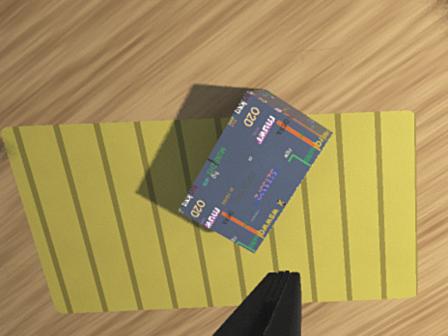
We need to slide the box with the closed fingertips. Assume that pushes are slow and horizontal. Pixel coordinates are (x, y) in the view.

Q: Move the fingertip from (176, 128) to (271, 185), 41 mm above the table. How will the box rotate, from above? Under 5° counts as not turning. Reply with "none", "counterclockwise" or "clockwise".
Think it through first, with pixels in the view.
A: In the view, it goes mostly right.
The center of mass is at (260, 169). Projected to the push's height, it's at (253, 175).
The push's line passes through the center of mass.
Pushing right, through the center of mass, slides it with almost no turn.
Answer: none
